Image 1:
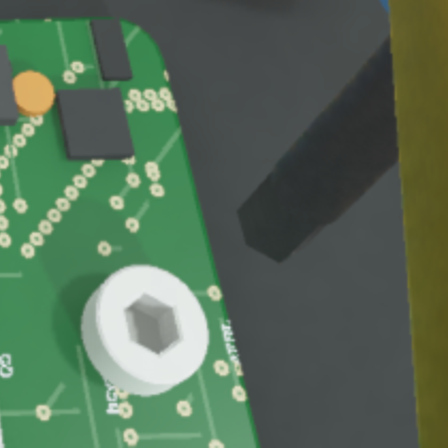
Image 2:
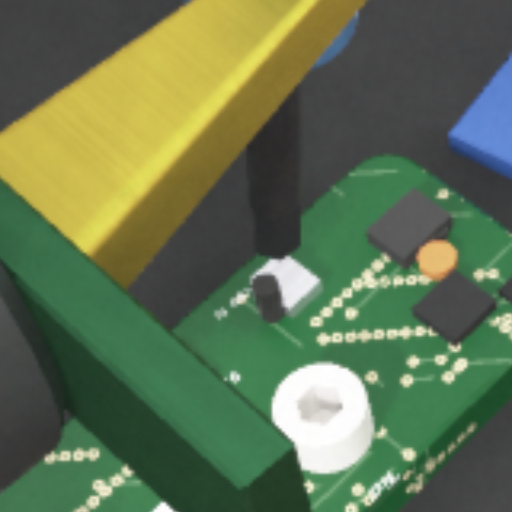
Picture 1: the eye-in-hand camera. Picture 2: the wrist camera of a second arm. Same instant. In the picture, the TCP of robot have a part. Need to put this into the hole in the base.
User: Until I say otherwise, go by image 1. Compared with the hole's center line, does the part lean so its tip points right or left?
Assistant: Left

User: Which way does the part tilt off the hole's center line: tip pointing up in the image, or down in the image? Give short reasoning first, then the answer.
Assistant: Tip at (268, 230)
20 mm back along its center line: (351, 143)
If it were straight, that would be at (342, 171)
The difference has a component of 30.2 px up in the image
At about 11.99 px/mm, that's 30.2 / 11.99 = 2.5 mm
Its back end leans asin(2.5 / 20) = 7° that way, so its tip points down in the image
So: Down
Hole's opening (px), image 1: (152, 322)
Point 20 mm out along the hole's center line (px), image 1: (196, 287)
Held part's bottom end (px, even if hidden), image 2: (275, 241)
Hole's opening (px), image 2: (319, 402)
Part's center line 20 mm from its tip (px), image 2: (274, 149)
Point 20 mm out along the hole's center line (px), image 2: (298, 333)
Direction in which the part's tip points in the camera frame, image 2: [-0.16, 0.58, 0.80]
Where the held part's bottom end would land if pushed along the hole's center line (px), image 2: (323, 404)
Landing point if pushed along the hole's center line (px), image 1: (156, 320)

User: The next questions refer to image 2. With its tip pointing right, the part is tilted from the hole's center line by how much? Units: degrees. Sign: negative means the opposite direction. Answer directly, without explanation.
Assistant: -9

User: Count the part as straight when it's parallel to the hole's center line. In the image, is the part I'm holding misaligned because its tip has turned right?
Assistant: No
